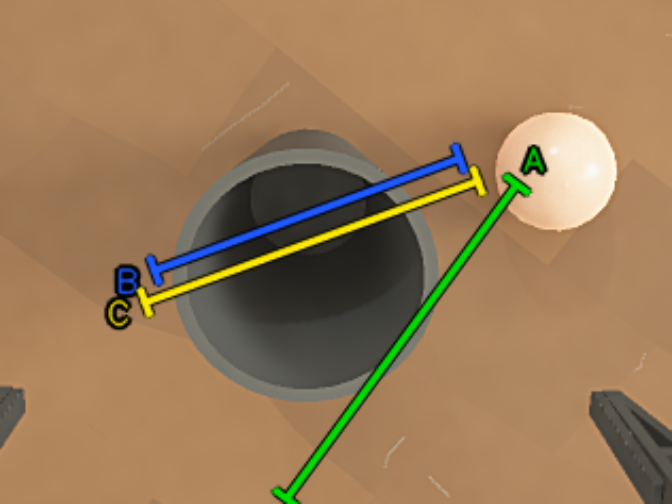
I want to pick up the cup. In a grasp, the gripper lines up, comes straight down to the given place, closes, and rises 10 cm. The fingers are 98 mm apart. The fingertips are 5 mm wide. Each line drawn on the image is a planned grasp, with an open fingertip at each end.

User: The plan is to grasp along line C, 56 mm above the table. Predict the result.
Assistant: It's held firmly, and lifts cleanly.
